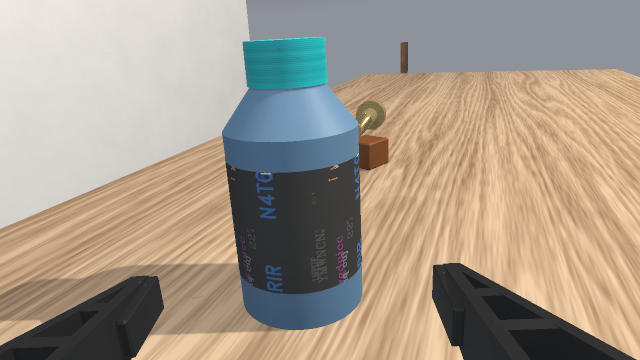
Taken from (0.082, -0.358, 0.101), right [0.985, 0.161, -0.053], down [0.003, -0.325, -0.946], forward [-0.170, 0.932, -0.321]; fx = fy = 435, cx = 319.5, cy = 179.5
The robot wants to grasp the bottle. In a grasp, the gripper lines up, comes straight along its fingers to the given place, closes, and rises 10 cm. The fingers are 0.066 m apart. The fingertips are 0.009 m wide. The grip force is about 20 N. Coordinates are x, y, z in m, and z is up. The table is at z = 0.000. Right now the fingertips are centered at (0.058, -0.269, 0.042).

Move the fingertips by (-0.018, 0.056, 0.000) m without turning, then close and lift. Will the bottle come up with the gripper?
Yes

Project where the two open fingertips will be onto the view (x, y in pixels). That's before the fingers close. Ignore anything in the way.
(192, 203) and (370, 195)

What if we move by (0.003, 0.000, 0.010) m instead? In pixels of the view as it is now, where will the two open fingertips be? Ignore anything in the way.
(165, 254) and (445, 242)

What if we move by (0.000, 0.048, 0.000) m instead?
(230, 213) and (421, 205)

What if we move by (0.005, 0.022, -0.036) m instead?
(229, 351) and (438, 344)
